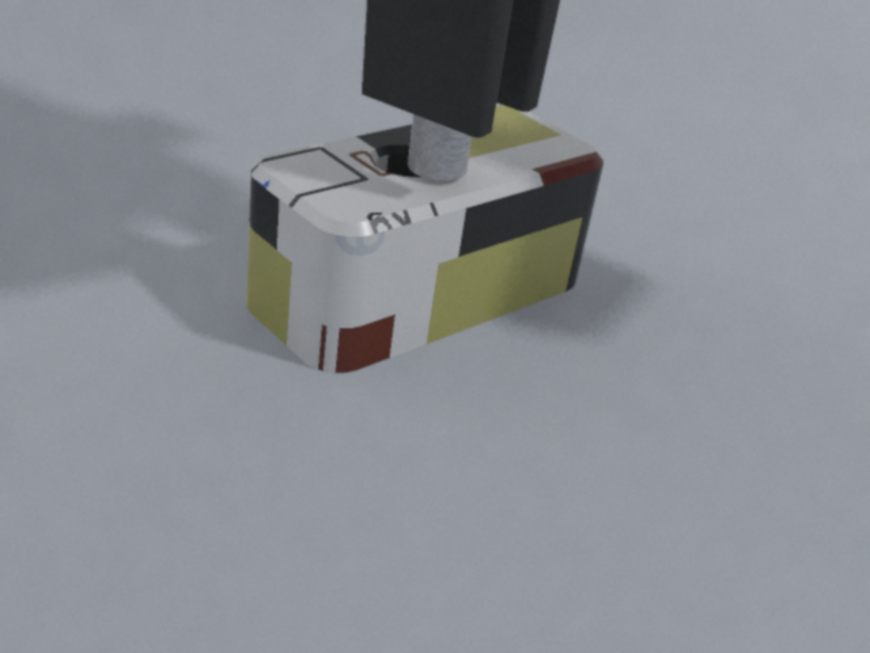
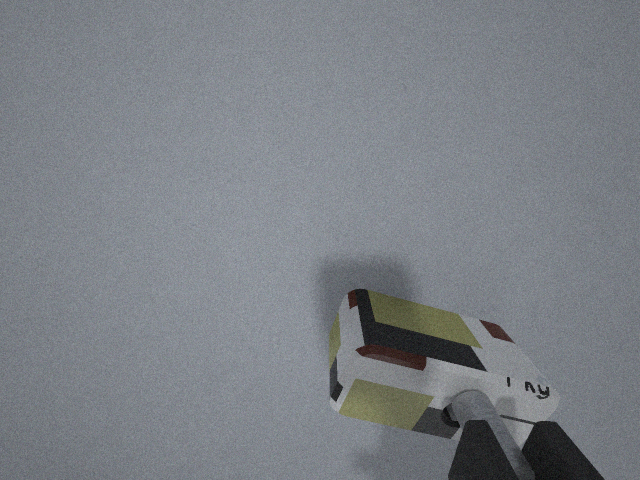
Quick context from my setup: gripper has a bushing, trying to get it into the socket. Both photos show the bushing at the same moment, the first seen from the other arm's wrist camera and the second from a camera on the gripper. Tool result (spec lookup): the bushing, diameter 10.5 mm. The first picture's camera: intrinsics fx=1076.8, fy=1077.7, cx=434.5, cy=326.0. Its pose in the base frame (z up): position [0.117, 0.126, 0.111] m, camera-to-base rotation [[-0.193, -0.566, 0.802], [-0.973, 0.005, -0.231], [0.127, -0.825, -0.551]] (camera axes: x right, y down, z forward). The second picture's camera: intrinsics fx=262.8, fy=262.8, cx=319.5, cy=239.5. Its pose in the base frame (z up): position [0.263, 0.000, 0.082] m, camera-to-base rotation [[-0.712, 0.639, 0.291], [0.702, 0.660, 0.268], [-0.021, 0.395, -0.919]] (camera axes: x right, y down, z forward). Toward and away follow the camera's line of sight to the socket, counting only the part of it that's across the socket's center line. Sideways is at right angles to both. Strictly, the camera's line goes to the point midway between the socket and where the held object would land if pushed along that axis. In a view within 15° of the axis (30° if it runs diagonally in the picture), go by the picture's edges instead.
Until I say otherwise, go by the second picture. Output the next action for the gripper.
Move the bushing 3 mm left and 6 mm farther from the camera. Then slide it straight in.
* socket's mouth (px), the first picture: [406, 160]
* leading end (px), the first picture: [437, 166]
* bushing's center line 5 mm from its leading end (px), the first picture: [440, 140]
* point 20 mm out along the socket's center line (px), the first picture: [419, 52]
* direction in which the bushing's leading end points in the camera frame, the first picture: [-0.11, 0.82, 0.56]
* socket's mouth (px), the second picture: [462, 413]
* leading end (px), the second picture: [470, 403]
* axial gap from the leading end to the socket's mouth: 1 mm
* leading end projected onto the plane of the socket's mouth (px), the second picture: [467, 398]
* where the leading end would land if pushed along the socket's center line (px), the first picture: [436, 173]

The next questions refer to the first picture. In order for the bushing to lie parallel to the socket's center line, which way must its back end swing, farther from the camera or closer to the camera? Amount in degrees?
farther, 1°
